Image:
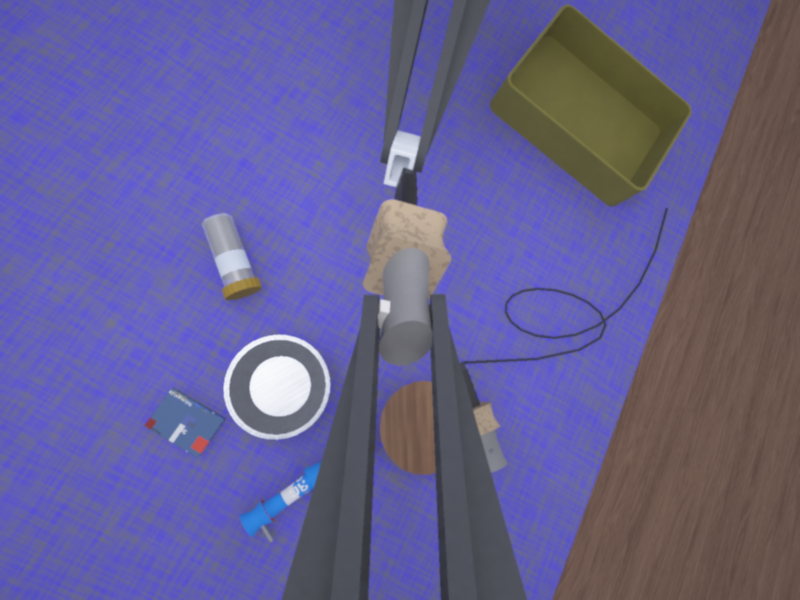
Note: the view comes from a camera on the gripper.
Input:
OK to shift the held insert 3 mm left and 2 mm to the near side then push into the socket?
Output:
No. Tilt the held insert's back end 8° left and 8° to the near side, pivoting on its leading end. Roll it 6° counterclockwise, as seen from its back end. Then make that move, and push it straight in.

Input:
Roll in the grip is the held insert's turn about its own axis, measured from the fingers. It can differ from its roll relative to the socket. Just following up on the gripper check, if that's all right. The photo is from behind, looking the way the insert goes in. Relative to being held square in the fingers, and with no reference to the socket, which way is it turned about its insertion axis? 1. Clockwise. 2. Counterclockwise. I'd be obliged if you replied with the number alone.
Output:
1

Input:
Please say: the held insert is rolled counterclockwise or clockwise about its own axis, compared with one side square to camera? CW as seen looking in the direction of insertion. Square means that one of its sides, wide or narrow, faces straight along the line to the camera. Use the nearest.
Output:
Clockwise

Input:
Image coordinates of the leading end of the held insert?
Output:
(405, 179)

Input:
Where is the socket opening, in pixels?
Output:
(399, 170)

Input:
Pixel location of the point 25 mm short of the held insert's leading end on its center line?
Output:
(405, 217)

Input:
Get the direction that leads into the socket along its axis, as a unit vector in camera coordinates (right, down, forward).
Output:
[0.11, -0.60, 0.79]

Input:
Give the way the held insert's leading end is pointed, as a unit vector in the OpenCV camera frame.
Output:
[0.01, -0.74, 0.68]

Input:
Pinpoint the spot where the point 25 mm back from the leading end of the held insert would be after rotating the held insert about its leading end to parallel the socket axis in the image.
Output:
(398, 206)

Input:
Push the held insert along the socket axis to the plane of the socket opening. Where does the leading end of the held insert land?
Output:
(406, 177)

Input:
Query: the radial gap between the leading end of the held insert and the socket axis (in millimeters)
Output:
4
